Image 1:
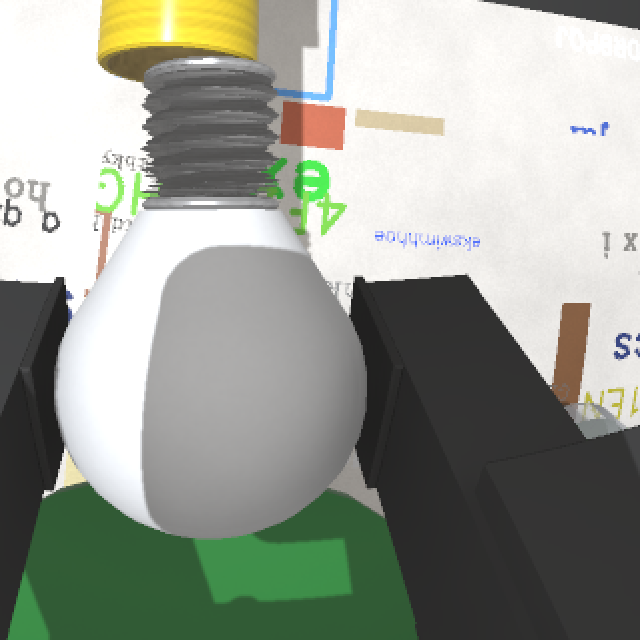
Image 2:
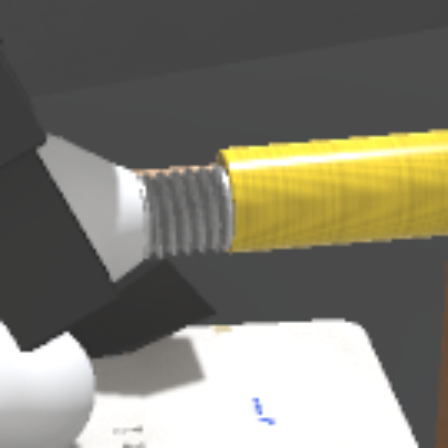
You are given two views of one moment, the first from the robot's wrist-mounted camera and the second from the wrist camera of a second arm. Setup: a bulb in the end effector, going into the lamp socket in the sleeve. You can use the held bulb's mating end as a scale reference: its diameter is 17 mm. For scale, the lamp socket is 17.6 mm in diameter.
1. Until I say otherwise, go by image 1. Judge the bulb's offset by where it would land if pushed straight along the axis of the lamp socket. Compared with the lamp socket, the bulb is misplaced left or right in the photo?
Right
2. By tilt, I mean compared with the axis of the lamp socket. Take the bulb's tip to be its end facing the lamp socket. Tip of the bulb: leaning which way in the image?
Left
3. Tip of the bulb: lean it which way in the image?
Right
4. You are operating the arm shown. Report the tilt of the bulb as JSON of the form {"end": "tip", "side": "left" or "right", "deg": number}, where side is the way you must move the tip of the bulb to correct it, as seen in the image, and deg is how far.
{"end": "tip", "side": "right", "deg": 2}
